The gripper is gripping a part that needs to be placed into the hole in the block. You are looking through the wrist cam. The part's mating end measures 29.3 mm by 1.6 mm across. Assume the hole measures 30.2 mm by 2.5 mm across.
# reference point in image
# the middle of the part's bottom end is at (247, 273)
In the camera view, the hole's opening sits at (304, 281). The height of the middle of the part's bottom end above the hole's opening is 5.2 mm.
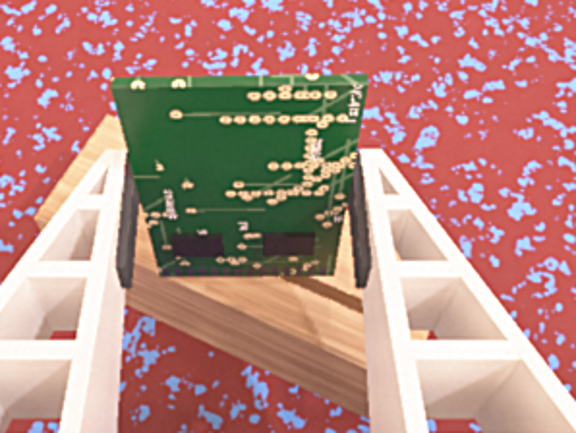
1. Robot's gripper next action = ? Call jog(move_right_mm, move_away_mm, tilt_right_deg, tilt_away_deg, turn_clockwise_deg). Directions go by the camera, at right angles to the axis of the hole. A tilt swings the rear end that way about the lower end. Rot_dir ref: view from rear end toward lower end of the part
jog(9.9, 1.3, 0, 0, 26)
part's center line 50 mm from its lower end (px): (239, 91)
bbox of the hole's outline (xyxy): [224, 241, 389, 323]
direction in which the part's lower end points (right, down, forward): [0.02, 0.56, 0.83]
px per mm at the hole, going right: 5.7
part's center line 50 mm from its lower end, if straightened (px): (239, 91)
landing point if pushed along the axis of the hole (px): (247, 285)
